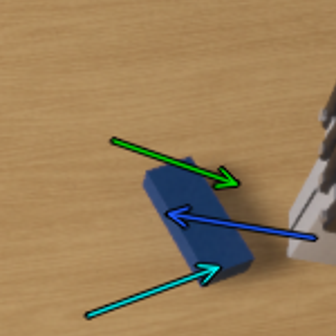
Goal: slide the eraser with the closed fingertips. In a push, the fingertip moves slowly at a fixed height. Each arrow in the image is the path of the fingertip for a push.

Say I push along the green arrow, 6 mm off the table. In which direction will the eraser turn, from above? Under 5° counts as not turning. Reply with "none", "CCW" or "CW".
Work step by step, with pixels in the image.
The push goes from (113, 140) to (235, 183).
In the image, it goes mostly right.
The center of mass is at (195, 220).
The push's line passes above the center of mass.
Pushing right, above the center of mass, turns it clockwise.
Answer: CW
